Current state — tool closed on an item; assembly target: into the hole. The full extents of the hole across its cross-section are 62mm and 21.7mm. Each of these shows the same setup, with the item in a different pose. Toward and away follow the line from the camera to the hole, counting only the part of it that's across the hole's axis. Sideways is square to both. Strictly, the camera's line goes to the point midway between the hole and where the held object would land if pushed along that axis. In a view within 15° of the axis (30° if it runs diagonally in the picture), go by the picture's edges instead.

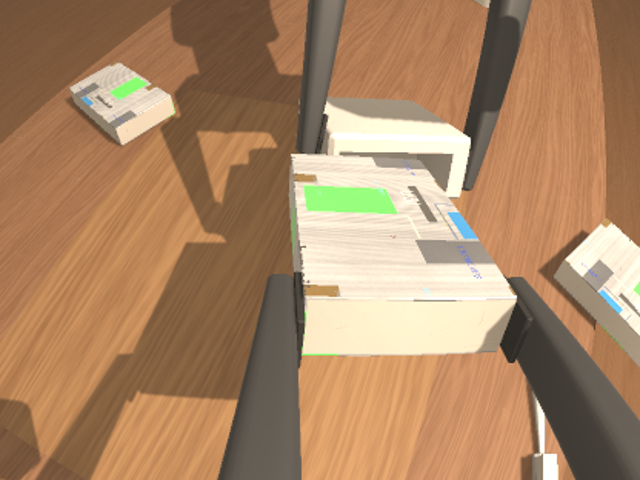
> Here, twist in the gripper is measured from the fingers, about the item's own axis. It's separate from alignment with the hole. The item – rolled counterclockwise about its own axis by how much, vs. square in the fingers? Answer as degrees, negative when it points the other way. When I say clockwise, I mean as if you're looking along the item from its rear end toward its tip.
0
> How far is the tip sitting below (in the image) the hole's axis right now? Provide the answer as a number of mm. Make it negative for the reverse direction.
-1.5
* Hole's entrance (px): (396, 173)
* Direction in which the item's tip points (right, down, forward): [0.06, -0.44, 0.89]

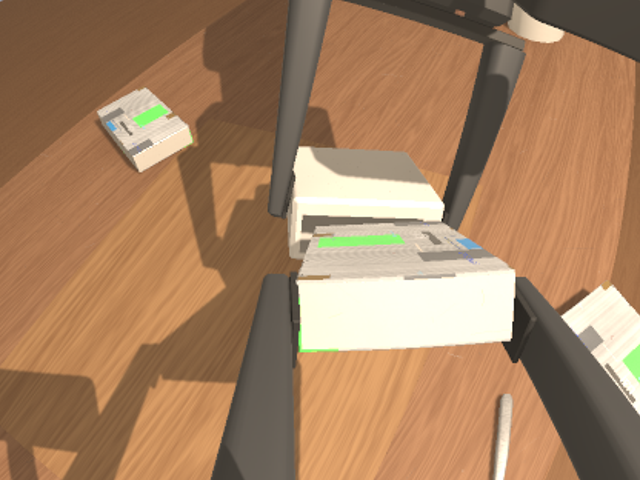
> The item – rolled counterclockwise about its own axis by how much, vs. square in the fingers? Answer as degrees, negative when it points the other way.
6
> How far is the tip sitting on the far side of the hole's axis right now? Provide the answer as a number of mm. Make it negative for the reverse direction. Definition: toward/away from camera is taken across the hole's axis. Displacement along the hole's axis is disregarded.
3.0
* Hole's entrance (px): (362, 236)
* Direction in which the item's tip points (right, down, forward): [0.20, -0.10, 0.97]

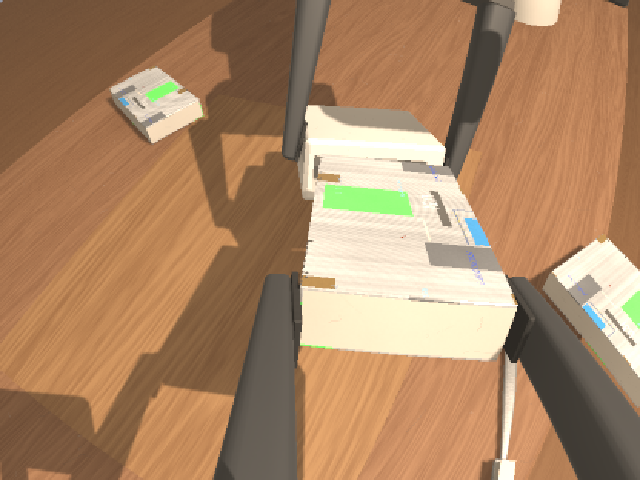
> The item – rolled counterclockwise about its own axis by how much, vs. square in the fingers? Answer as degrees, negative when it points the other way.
0
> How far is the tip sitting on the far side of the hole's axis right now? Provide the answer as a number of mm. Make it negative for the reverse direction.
-9.4
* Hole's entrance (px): (369, 177)
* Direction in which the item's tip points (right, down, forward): [0.20, -0.43, 0.88]

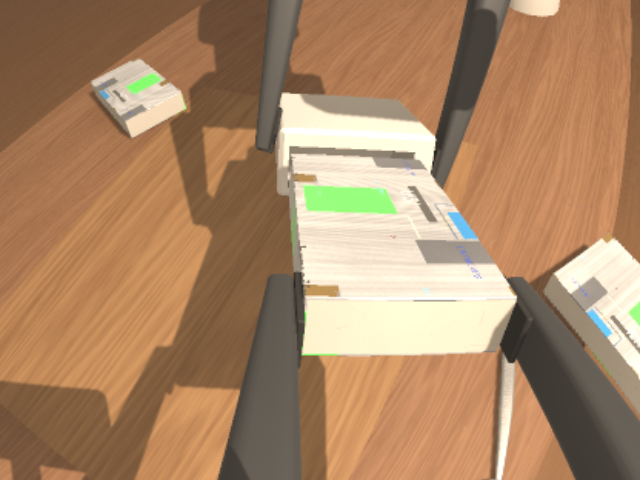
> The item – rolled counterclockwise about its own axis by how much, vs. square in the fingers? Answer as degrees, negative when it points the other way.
0
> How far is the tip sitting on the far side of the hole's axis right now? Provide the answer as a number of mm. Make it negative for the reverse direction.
0.0
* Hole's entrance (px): (351, 169)
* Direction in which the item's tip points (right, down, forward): [0.06, -0.44, 0.89]

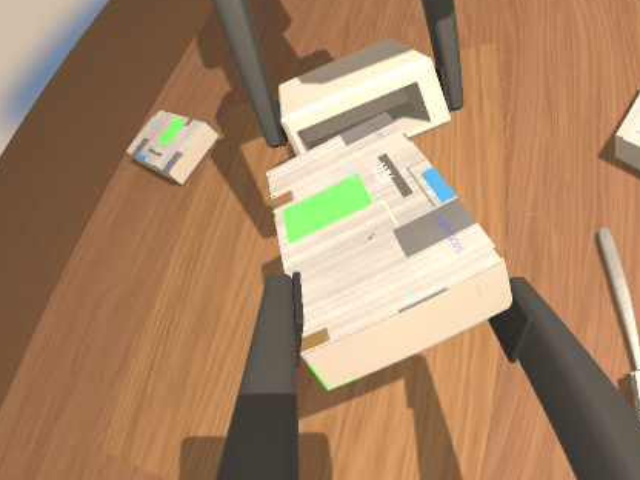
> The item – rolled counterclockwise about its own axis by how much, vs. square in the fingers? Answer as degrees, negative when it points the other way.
30
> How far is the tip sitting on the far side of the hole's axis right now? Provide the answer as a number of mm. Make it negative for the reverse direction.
4.9
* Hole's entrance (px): (365, 126)
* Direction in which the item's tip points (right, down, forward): [-0.04, -0.52, 0.85]

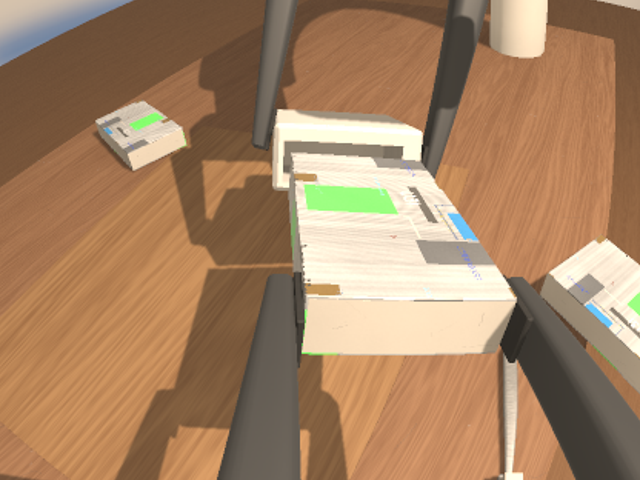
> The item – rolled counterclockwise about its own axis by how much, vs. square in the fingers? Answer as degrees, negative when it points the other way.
-1
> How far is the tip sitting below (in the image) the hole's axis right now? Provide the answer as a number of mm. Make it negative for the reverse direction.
1.8
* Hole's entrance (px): (343, 164)
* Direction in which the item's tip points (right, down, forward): [0.06, -0.44, 0.89]

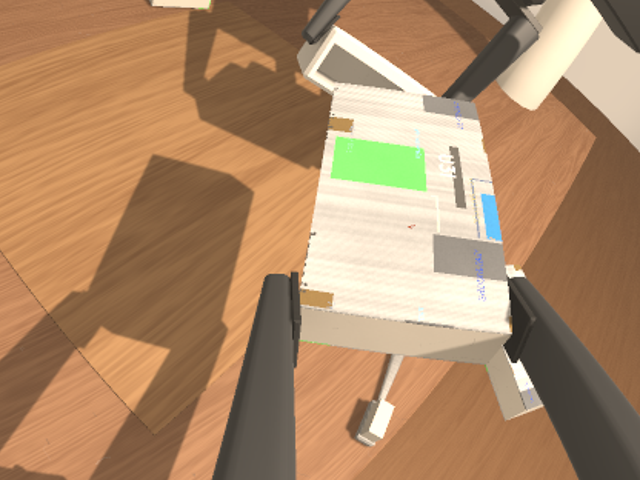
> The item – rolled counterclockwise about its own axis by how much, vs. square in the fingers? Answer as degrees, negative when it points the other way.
2
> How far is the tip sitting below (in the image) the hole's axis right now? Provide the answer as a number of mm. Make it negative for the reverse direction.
-5.1
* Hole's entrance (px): (368, 87)
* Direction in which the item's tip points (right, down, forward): [0.23, -0.73, 0.65]
